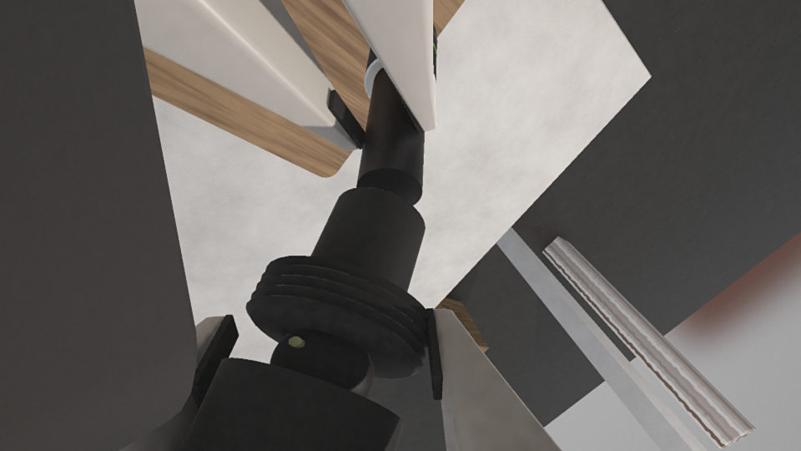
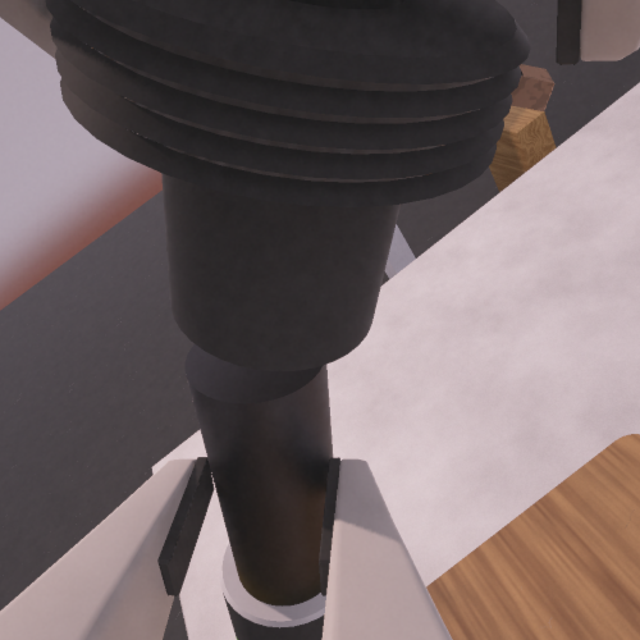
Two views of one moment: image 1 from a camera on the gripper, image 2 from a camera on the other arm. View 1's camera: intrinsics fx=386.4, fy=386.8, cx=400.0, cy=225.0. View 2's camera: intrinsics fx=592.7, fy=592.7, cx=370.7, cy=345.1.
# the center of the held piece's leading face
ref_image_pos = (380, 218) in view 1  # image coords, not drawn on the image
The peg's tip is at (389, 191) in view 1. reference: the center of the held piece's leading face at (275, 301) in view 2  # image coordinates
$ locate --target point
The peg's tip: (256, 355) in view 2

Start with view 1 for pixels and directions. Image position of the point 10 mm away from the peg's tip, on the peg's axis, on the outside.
(386, 224)
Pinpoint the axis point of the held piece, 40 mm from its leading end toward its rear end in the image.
(317, 383)
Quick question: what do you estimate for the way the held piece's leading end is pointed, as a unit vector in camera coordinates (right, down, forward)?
[0.27, -0.79, 0.56]
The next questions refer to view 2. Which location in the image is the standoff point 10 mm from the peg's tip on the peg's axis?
(244, 283)
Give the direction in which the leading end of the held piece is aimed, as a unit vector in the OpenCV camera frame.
[-0.18, 0.72, 0.67]
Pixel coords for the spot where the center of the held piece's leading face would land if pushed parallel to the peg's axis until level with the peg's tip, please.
(280, 345)
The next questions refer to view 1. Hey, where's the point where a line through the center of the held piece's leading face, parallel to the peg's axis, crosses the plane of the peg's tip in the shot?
(382, 197)
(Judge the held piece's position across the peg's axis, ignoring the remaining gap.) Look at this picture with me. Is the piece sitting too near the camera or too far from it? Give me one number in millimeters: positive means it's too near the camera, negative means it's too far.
-3.0 mm
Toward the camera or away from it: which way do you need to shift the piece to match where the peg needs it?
Toward
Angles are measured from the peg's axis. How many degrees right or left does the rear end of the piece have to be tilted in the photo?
12° right.
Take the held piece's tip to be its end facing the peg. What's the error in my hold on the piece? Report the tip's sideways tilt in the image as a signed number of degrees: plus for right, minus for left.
12°
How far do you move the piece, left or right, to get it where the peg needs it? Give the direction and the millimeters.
1.4 mm right
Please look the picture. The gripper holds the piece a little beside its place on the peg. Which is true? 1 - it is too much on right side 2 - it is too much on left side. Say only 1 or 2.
2
